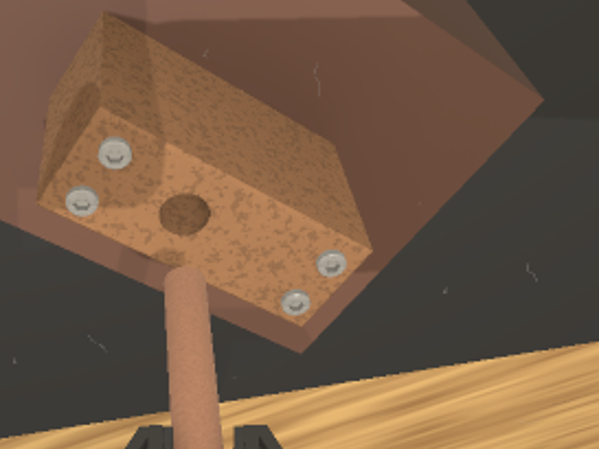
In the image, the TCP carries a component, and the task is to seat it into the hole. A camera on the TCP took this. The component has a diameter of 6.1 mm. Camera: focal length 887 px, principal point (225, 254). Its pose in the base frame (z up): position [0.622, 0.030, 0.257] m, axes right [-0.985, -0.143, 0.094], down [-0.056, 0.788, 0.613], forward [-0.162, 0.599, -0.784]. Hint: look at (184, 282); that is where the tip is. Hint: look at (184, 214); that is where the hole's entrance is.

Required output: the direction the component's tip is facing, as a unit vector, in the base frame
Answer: [-0.01, -0.01, -1.00]
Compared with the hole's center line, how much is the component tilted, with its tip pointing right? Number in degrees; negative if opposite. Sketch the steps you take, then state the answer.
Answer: Tip at (184, 282)
20 mm back along its center line: (192, 382)
If it were straight, that would be at (193, 381)
The difference has a component of 1.1 px left
At about 7.74 px/mm, that's 1.1 / 7.74 = 0.1 mm
Its tail end leans asin(0.1 / 20) = 0° that way
Final answer: 0
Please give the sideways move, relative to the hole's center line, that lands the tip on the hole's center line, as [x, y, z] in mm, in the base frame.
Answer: [-0.9, -0.7, 0.0]
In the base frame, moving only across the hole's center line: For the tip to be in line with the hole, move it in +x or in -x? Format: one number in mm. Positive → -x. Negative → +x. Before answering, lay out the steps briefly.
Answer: Move right ≈ 1.0 mm, along [-0.98, -0.19, 0.00]
Move away from the camera ≈ -0.5 mm, along [-0.19, 0.98, 0.00]
x: 1.0 × -0.98 + -0.5 × -0.19 = -0.9 mm
Final answer: 0.9
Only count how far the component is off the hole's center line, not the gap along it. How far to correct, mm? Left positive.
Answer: -1.0 mm
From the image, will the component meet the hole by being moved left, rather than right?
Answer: No
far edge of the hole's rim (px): (186, 235)
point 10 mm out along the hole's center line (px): (188, 252)
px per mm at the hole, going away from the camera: 5.1
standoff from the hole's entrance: 16.4 mm
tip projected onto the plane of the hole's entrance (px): (178, 217)
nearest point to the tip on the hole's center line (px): (191, 279)
